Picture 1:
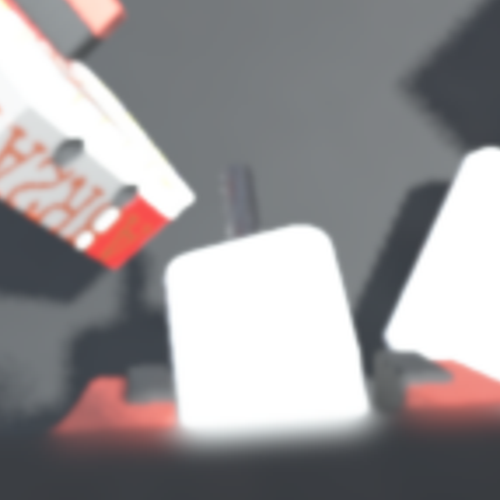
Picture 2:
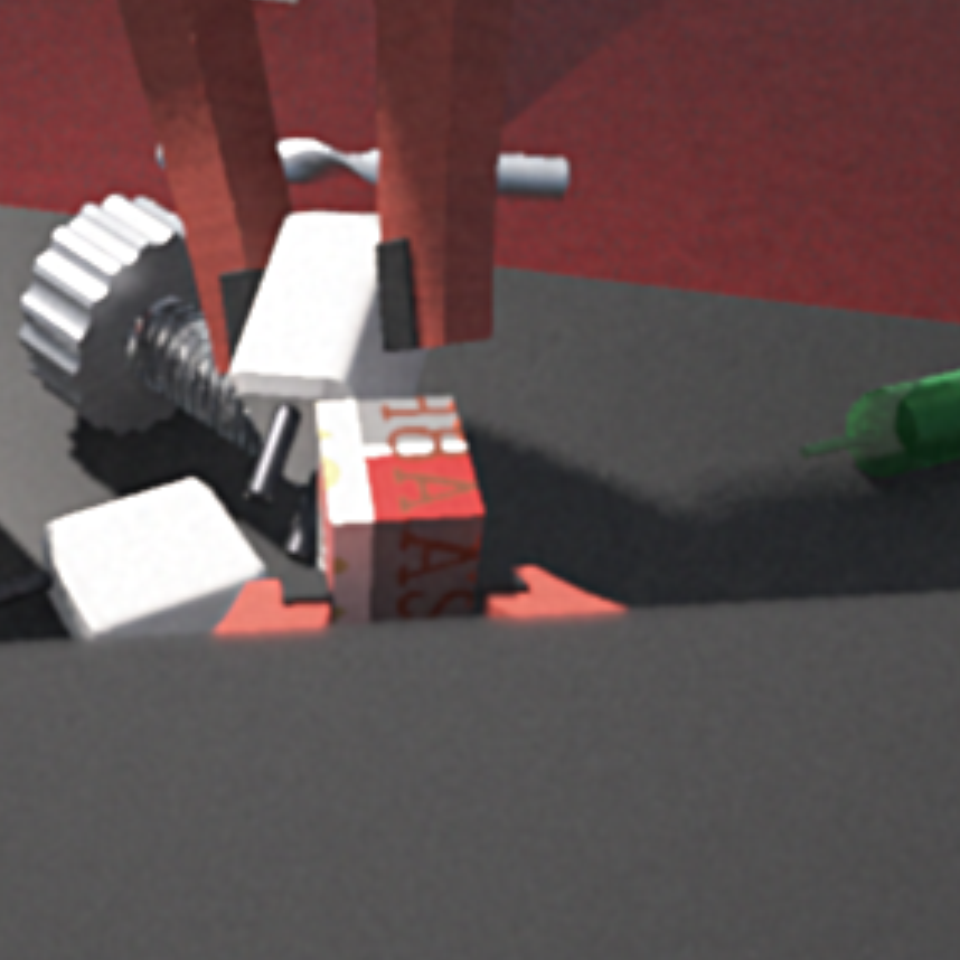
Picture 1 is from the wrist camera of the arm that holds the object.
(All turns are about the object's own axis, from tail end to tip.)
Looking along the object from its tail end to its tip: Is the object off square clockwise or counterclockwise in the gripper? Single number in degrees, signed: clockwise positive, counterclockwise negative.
-15

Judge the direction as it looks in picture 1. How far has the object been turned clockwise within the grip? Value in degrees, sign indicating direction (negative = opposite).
-15

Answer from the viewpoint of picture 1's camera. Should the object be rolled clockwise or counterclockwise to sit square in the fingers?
clockwise

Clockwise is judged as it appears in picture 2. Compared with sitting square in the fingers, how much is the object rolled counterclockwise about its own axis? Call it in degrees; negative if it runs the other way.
-15
